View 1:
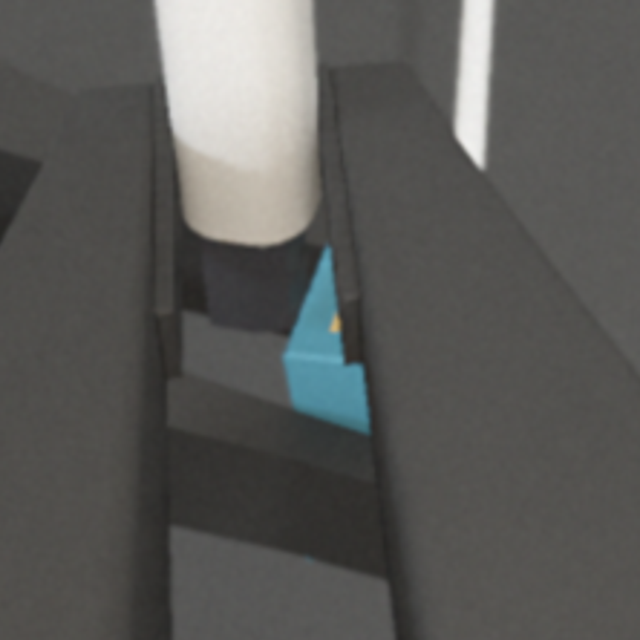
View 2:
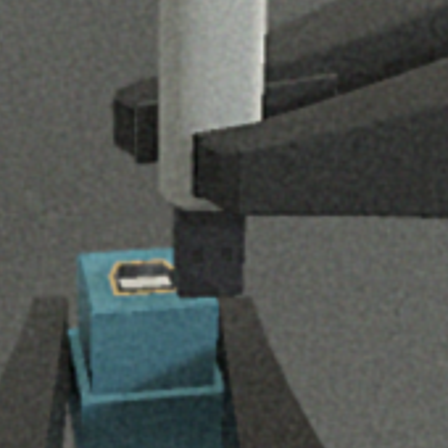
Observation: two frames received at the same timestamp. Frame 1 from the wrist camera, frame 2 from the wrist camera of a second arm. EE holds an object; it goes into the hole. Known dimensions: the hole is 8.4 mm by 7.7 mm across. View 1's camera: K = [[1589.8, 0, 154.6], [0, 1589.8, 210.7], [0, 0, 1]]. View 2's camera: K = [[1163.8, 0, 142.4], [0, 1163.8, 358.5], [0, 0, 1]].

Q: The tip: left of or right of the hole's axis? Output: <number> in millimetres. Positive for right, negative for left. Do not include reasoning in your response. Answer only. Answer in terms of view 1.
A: -11.5

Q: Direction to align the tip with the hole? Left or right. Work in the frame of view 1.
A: right

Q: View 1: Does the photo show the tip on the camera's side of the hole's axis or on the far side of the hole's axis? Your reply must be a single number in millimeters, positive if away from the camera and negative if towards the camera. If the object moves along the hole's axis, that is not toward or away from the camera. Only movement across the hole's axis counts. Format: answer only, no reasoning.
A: -1.7

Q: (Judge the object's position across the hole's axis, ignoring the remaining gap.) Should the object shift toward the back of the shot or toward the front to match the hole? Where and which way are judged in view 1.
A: Toward the back

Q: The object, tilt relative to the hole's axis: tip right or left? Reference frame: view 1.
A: left

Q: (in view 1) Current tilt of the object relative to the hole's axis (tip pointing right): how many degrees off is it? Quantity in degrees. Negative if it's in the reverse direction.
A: -5

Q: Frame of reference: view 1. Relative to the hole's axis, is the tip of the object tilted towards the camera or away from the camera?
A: away

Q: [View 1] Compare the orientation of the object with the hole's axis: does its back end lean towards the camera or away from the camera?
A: towards
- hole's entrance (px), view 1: [388, 300]
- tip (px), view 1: [261, 304]
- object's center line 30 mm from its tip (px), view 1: [237, 31]
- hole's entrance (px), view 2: [145, 276]
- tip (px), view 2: [205, 286]
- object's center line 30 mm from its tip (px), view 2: [210, 43]
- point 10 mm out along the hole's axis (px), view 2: [146, 208]
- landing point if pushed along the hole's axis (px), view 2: [203, 312]
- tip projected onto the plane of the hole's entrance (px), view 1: [268, 334]

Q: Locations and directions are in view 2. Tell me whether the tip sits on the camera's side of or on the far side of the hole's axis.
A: camera's side
